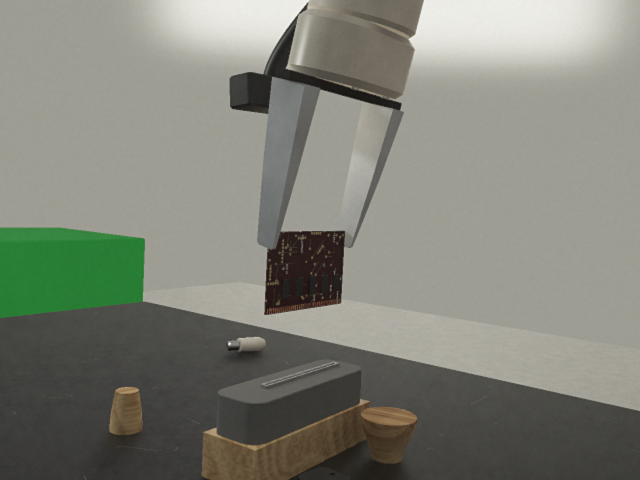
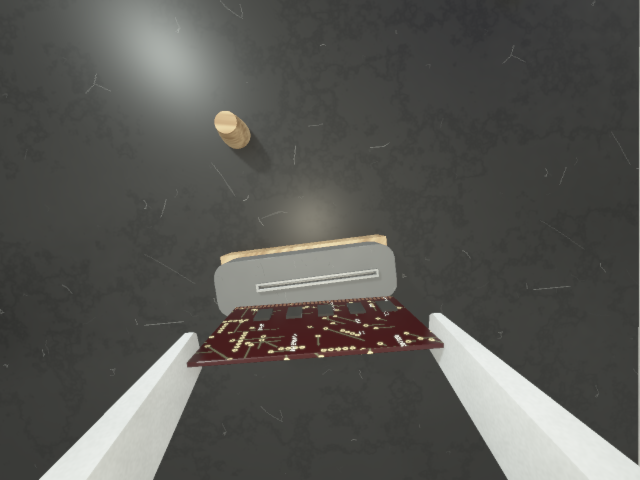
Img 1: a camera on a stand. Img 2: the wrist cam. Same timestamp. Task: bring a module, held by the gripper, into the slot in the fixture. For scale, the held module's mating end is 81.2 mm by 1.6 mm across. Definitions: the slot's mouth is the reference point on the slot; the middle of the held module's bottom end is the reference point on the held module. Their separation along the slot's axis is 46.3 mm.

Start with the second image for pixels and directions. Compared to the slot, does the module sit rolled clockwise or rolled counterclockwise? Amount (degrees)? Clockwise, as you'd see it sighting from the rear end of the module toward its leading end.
Clockwise, 3°
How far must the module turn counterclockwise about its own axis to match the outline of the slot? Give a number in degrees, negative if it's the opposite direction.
+3
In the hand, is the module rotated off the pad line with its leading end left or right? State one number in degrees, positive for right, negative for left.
+1
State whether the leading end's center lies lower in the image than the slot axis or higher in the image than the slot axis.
Lower
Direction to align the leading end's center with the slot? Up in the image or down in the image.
Up
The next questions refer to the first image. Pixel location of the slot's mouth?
(302, 372)
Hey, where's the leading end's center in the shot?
(305, 308)
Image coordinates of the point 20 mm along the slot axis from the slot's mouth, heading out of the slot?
(304, 345)
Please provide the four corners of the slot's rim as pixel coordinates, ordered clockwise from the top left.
(265, 383), (333, 362), (335, 363), (268, 384)
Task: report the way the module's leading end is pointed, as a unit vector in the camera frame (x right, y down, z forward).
[-0.05, 1.00, 0.06]
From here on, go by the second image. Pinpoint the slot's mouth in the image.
(317, 280)
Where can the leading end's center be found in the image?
(314, 302)
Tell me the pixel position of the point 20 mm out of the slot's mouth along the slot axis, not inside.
(318, 287)
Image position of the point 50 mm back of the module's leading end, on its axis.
(316, 348)
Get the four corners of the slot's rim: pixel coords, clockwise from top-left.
(260, 286), (373, 271), (374, 274), (261, 289)
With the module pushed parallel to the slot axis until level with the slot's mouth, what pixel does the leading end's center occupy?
(314, 282)
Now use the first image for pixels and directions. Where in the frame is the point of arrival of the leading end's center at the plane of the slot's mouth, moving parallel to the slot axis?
(301, 373)
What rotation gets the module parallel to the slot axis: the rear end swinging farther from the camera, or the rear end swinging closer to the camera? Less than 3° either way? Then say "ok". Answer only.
ok
